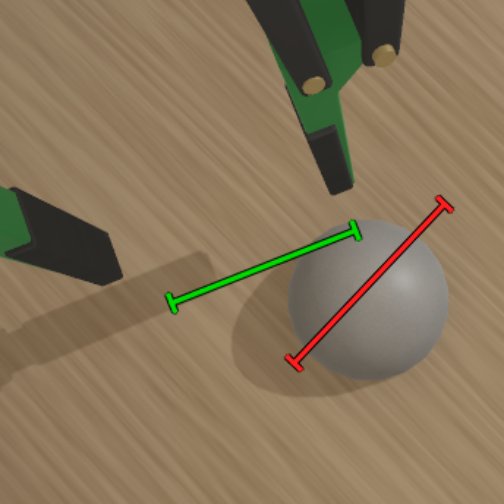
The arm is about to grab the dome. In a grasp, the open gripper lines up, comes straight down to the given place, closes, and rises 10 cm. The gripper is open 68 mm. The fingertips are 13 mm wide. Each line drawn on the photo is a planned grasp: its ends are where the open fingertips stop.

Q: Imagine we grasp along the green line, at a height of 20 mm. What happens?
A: A finger hits the dome on the way in.
